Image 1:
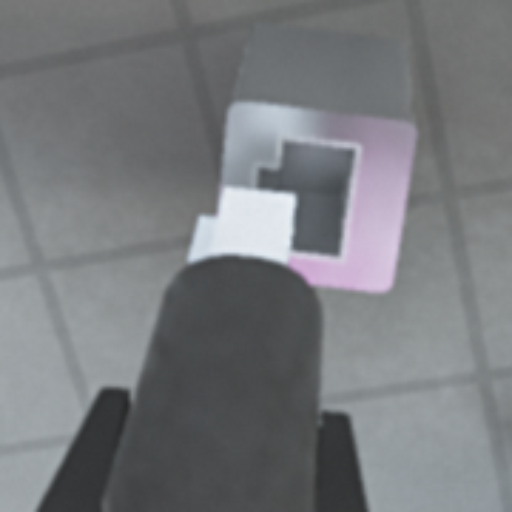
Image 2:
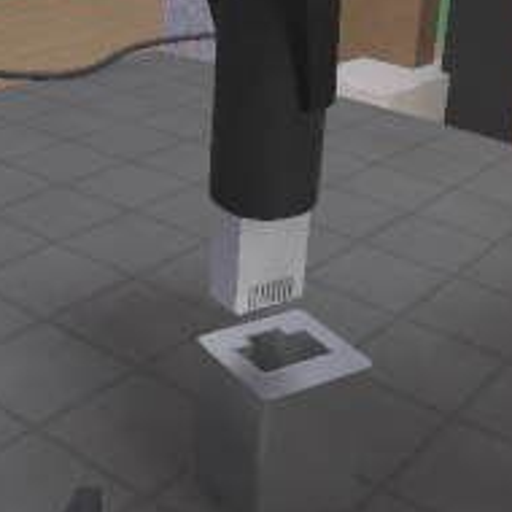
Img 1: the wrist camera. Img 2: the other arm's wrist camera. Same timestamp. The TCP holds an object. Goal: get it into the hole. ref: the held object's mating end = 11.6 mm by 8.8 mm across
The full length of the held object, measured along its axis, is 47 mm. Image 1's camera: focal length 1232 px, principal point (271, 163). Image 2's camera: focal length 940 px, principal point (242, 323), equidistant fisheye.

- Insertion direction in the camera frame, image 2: [-0.06, 0.87, 0.50]
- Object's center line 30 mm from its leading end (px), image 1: (223, 429)
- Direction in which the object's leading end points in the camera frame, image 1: [0.07, -0.40, 0.91]
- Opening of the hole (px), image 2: (284, 351)
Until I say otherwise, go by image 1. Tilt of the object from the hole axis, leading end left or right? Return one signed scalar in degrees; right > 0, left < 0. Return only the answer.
0
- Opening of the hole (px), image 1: (312, 199)
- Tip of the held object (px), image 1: (255, 244)
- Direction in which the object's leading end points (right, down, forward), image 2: [-0.06, 0.87, 0.50]
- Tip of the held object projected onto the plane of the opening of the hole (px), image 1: (260, 212)
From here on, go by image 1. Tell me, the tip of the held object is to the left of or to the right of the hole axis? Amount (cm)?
Left, 0.50 cm
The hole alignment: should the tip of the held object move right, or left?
Right
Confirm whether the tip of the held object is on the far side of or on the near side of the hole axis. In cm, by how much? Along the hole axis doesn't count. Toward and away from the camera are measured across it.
Far side, 0.22 cm
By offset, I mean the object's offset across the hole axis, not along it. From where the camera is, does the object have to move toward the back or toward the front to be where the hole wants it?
front
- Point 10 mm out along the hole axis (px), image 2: (290, 290)
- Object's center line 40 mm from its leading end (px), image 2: (275, 21)
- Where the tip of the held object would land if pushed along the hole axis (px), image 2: (252, 338)
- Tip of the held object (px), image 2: (256, 296)
